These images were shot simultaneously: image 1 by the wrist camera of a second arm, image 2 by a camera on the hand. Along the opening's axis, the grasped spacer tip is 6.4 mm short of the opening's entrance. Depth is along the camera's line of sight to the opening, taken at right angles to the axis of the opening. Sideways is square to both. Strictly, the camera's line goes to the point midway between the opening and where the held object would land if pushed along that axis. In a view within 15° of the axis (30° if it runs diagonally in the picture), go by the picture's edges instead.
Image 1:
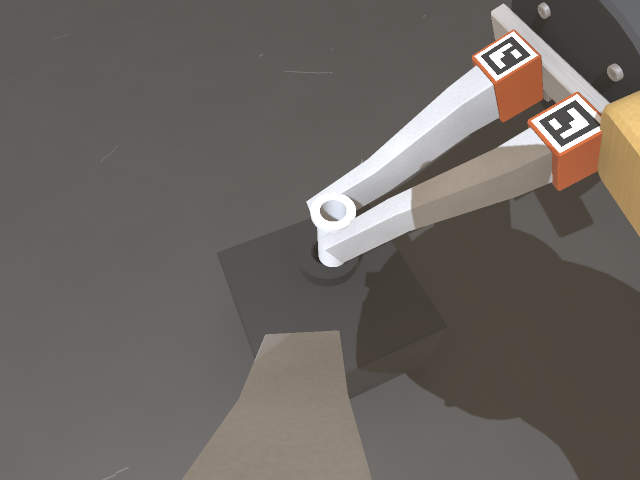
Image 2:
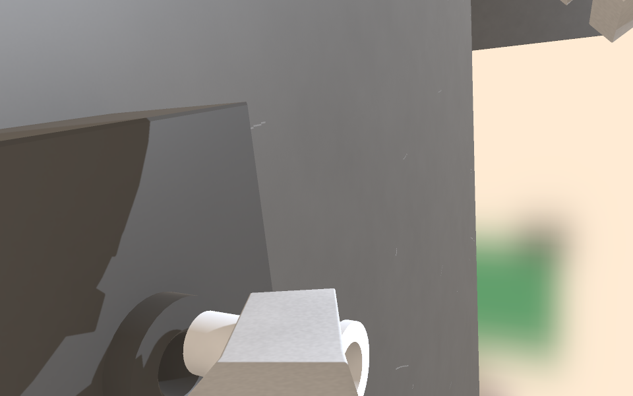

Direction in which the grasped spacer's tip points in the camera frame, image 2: [-0.89, -0.02, 0.46]
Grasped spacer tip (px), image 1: (332, 254)
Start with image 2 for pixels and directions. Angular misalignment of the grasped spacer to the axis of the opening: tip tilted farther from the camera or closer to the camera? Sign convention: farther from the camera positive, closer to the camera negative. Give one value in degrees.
0
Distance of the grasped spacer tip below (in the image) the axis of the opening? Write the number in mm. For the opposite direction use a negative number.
-5.2
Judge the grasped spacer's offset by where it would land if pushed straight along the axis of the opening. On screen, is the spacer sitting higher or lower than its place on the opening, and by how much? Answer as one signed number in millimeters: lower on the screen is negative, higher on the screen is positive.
+5.2 mm
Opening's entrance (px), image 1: (327, 250)
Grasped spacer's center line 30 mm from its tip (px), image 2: (336, 368)
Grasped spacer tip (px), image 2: (204, 342)
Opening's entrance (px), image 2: (185, 365)
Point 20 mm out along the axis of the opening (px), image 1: (327, 226)
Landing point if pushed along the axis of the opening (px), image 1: (332, 261)
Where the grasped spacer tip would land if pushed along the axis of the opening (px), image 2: (181, 337)
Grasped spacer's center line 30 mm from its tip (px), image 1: (333, 214)
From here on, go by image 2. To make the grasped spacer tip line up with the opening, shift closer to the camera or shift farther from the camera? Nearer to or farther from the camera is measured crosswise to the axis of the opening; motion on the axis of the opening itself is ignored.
Farther
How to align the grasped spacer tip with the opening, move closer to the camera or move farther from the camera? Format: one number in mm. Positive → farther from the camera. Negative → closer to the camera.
+3.8
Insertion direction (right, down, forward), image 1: [0.02, 0.55, 0.83]
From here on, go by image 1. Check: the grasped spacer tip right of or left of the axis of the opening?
Right
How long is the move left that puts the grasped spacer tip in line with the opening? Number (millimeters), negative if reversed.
+2.4
